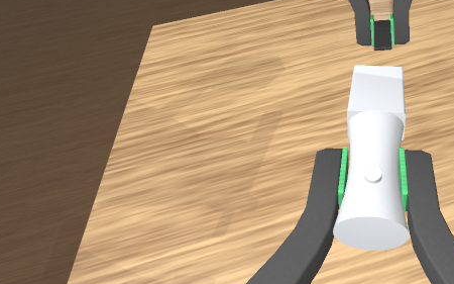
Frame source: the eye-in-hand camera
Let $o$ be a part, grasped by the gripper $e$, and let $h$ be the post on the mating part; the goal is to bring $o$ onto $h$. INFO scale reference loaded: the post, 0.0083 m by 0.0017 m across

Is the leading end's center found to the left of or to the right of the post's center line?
Left

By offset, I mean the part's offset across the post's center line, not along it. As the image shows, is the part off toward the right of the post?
No

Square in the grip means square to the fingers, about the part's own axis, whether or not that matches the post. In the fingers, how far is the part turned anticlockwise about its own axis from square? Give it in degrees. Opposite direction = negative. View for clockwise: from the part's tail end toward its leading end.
0

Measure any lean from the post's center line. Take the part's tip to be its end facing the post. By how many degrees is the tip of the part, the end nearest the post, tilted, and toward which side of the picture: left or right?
2° to the right

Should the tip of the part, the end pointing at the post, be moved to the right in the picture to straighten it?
No

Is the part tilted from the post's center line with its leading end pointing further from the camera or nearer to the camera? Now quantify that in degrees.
0°

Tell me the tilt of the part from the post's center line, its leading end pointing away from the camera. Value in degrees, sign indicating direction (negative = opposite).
0

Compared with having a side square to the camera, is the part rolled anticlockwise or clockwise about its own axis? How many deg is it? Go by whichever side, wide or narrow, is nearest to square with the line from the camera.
1° anticlockwise

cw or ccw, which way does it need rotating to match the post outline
ccw

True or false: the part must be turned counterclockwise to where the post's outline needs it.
True

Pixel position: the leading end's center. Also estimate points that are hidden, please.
[378, 78]

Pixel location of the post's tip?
[382, 49]

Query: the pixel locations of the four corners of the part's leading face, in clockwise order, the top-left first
[354, 64], [403, 66], [401, 91], [354, 89]

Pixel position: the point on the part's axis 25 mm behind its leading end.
[375, 127]

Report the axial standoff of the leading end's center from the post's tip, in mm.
20.3

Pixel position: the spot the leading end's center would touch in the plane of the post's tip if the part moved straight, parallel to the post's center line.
[378, 48]

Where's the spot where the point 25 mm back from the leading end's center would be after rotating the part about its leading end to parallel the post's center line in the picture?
[378, 128]
